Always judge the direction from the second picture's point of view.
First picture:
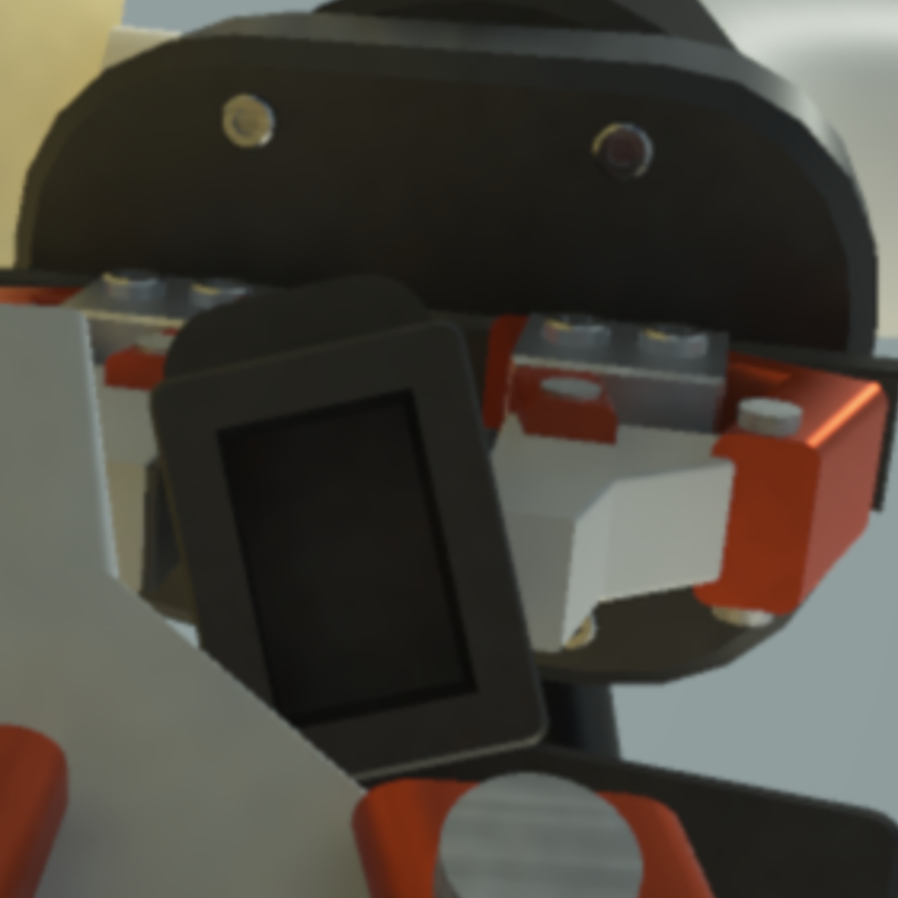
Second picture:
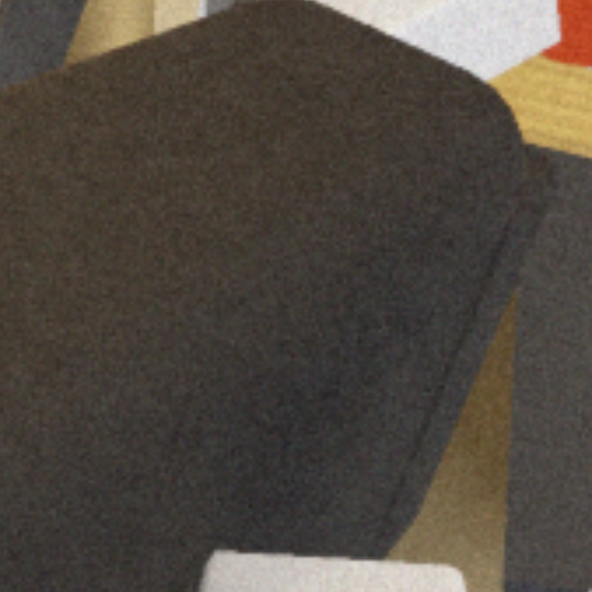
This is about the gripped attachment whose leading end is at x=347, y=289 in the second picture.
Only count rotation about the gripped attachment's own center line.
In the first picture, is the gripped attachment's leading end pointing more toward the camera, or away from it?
Toward
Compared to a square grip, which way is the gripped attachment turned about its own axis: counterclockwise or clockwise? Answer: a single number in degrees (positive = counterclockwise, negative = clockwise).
-20
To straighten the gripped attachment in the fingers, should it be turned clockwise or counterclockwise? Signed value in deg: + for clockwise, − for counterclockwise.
-20
